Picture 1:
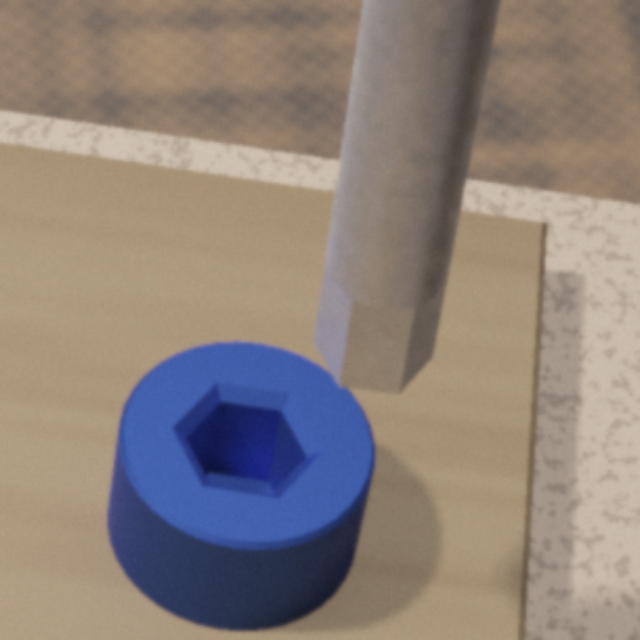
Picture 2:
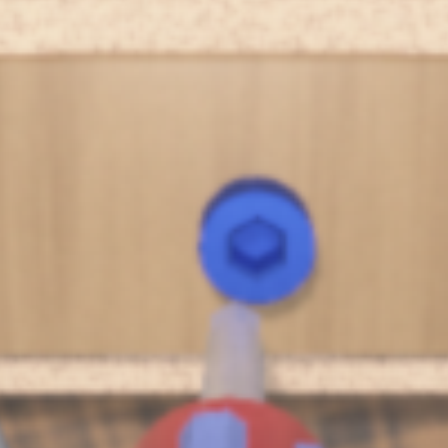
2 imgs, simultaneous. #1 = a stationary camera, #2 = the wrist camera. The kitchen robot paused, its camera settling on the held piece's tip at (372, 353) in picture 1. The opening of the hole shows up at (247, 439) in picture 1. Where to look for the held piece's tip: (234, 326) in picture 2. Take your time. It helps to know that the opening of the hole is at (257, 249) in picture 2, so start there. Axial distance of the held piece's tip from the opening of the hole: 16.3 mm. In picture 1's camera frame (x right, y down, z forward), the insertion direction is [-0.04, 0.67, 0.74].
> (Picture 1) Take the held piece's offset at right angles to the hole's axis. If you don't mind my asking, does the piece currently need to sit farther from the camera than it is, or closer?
farther
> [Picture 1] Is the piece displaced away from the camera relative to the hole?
No
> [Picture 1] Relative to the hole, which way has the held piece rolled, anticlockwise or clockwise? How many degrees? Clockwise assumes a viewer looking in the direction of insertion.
0 degrees
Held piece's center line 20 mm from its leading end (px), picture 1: (404, 163)
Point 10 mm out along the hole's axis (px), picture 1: (262, 354)
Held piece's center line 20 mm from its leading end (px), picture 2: (233, 372)
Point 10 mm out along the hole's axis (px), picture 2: (258, 267)
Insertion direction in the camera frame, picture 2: [0.00, -0.39, 0.92]
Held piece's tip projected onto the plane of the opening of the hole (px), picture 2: (234, 292)
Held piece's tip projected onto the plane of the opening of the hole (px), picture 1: (341, 494)
